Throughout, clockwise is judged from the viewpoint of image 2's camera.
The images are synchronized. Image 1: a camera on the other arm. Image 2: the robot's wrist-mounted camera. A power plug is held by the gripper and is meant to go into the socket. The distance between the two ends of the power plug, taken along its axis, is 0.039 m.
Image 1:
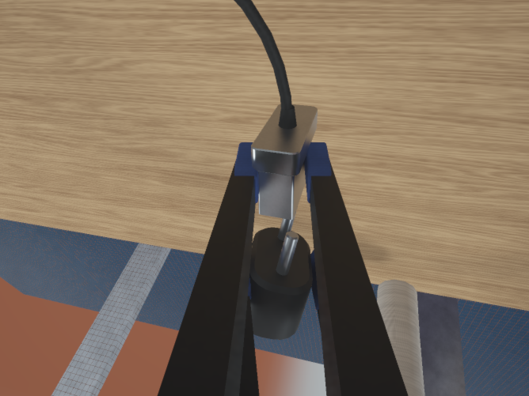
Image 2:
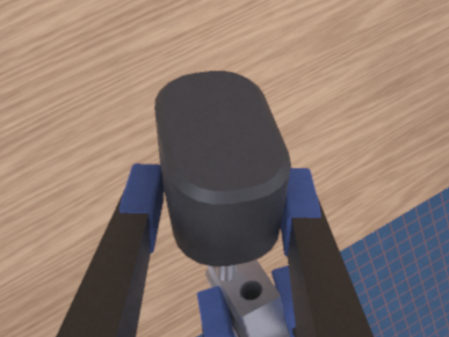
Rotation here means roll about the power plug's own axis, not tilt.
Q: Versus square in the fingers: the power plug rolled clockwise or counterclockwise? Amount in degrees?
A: counterclockwise, 14 degrees
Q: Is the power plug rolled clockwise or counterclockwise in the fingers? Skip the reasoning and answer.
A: counterclockwise
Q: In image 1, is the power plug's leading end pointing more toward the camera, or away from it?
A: toward
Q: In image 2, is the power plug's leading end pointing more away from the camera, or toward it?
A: away
